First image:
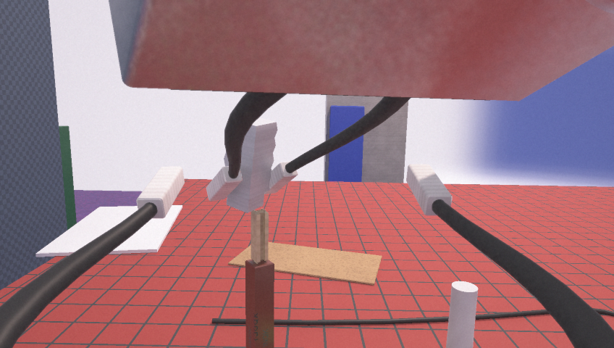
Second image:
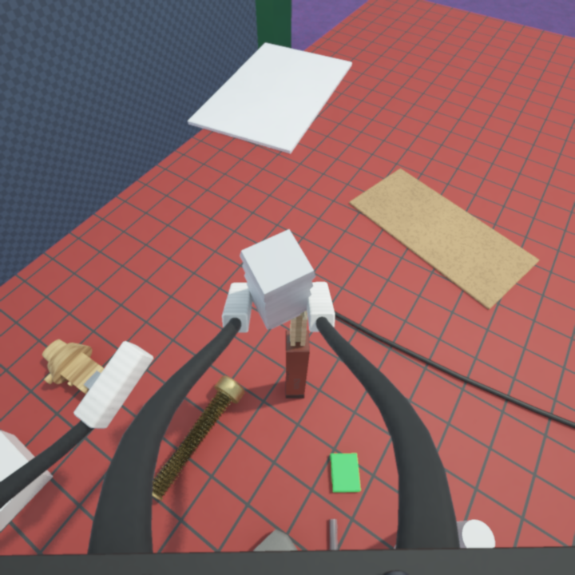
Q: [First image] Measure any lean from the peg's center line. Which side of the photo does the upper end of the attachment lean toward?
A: The right.

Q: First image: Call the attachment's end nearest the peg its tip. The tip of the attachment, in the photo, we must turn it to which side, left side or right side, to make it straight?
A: right

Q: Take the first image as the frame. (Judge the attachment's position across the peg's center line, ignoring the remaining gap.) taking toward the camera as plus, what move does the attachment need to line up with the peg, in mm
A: -5 mm

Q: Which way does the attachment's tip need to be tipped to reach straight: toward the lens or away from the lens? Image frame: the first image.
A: Toward the lens, by 10°.

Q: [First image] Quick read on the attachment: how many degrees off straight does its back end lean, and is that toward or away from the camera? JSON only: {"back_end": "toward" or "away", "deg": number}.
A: {"back_end": "toward", "deg": 10}

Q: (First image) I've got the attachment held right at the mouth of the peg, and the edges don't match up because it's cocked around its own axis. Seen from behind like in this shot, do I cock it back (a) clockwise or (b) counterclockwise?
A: a

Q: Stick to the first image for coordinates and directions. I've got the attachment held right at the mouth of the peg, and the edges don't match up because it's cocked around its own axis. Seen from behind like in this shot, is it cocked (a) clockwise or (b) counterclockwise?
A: b

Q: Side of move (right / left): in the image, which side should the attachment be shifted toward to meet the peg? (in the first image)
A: Right

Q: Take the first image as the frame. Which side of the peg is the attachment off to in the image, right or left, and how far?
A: Left, 8 mm

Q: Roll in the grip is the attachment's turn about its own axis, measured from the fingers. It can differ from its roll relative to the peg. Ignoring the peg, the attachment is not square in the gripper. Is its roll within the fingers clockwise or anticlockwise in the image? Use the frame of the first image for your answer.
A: Anticlockwise

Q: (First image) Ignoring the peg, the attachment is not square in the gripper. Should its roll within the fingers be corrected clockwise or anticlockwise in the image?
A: Clockwise
